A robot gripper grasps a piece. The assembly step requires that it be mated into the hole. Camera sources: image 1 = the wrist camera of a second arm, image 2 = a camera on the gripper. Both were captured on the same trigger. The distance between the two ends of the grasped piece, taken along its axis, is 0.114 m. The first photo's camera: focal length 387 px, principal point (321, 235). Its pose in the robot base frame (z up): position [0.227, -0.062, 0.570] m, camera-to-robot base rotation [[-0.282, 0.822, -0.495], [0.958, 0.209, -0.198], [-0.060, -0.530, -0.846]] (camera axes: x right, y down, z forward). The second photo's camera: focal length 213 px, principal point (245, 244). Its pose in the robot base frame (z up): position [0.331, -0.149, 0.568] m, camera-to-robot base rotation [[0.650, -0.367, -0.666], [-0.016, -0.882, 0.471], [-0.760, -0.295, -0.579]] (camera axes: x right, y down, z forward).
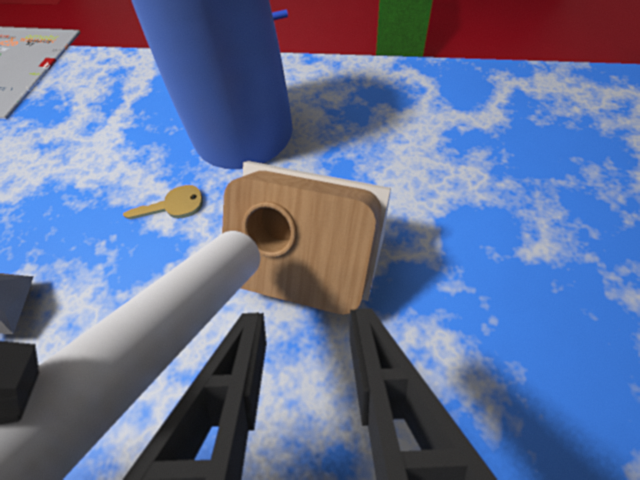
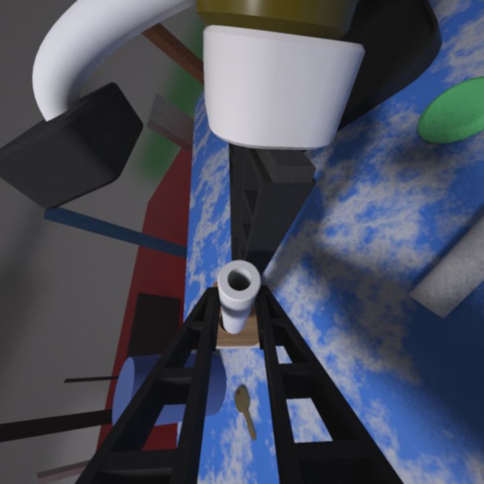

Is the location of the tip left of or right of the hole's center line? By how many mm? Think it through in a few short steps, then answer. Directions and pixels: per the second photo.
Tip at (234, 322), hole at (229, 320)
Gap along the axis ≈ 19.0 mm
Pushed straight in, it lands at (234, 325)
Its miss has a component of 4.9 px right
Scale that way ≈ 1.01 px/mm
Offset = 4.9 / 1.01 = 4.9 mm
So: 4.9 mm right
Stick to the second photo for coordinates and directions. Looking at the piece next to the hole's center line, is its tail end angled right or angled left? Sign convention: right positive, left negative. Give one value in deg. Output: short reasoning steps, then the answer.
Tip at (234, 322)
50 mm back along its center line: (235, 310)
If it were straight, that would be at (232, 311)
The difference has a component of 3.0 px right
At about 1.42 px/mm, that's 3.0 / 1.42 = 2.1 mm
Its tail end leans asin(2.1 / 50) = 2° that way, so its tip points left
So: 2
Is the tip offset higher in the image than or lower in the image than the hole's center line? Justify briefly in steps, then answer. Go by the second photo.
Tip at (234, 322), hole at (229, 320)
Gap along the axis ≈ 19.0 mm
Pushed straight in, it lands at (234, 325)
Its miss has a component of 4.7 px down in the image
Scale that way ≈ 1.06 px/mm
Offset = 4.7 / 1.06 = 4.4 mm
So: lower
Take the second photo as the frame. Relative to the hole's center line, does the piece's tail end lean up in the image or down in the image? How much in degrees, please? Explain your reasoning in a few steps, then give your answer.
Tip at (234, 322)
50 mm back along its center line: (235, 310)
If it were straight, that would be at (232, 311)
The difference has a component of 1.3 px up in the image
At about 1.47 px/mm, that's 1.3 / 1.47 = 0.9 mm
Its tail end leans asin(0.9 / 50) = 1° that way, so its tip points down in the image
So: 1° up
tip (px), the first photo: (236, 254)
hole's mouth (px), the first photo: (267, 230)
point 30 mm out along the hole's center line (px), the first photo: (234, 256)
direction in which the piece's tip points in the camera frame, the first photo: [0.25, -0.35, 0.91]
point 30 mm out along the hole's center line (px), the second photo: (228, 315)
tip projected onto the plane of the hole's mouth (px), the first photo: (257, 239)
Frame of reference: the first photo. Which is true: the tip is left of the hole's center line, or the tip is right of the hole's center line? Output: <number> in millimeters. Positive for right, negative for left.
-5.1
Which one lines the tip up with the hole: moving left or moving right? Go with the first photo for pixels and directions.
right
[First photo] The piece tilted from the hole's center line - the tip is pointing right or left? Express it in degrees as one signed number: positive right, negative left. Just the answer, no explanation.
-1
